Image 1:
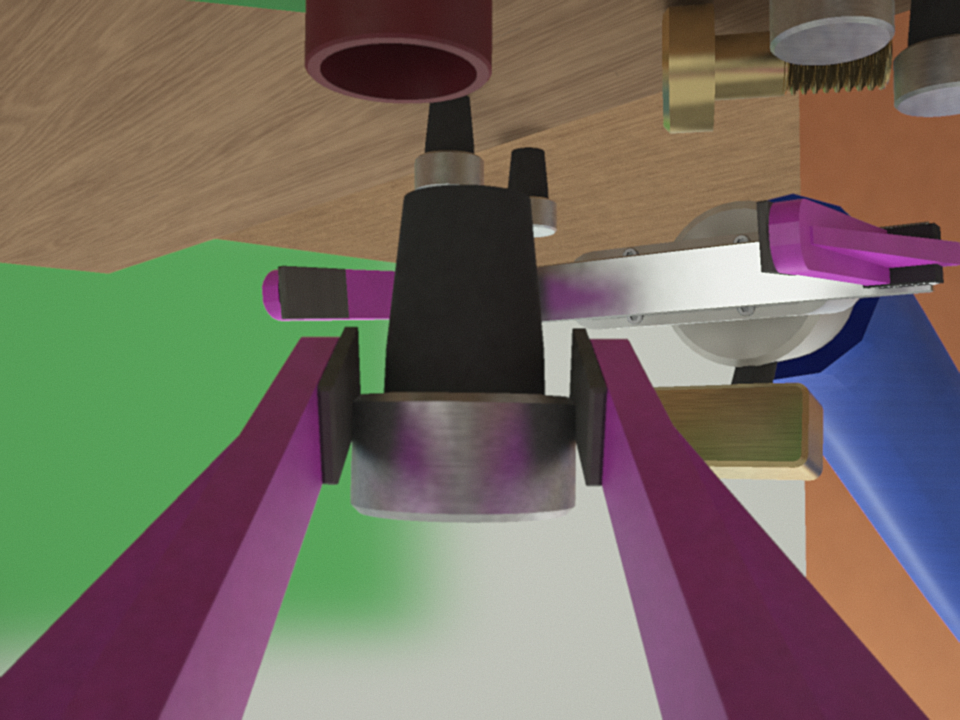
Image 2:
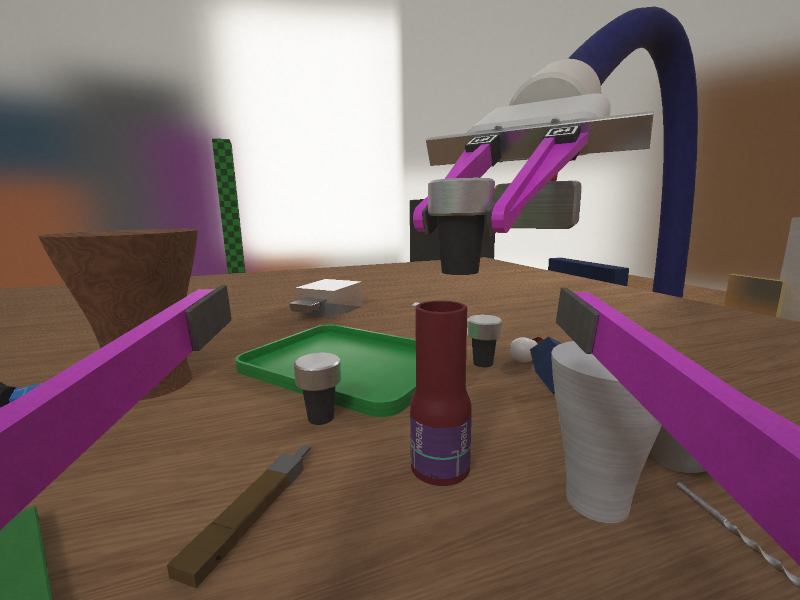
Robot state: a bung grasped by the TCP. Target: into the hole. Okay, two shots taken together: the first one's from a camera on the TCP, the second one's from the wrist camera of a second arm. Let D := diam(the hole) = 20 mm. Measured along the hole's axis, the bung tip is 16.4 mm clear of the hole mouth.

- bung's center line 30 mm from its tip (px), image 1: [464, 438]
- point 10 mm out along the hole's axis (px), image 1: [398, 150]
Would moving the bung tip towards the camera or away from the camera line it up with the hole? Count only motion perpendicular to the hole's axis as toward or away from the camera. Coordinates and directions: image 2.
away
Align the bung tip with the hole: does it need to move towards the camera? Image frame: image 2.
no
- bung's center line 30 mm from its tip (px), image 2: [460, 202]
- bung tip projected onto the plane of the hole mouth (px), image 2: [459, 308]
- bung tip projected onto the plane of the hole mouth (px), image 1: [468, 72]
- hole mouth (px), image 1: [399, 73]
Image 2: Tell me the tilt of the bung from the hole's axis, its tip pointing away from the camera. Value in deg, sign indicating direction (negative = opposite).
-0.1
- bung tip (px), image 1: [467, 199]
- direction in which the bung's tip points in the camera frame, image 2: [0.02, 0.97, 0.22]
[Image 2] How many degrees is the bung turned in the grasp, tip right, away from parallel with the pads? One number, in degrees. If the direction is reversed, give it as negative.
0.3
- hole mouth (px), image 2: [441, 306]
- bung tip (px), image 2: [460, 272]
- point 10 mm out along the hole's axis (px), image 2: [441, 284]
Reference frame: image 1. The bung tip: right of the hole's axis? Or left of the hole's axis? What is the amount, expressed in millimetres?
right, 9 mm
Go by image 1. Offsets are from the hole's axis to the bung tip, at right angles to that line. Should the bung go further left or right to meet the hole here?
left
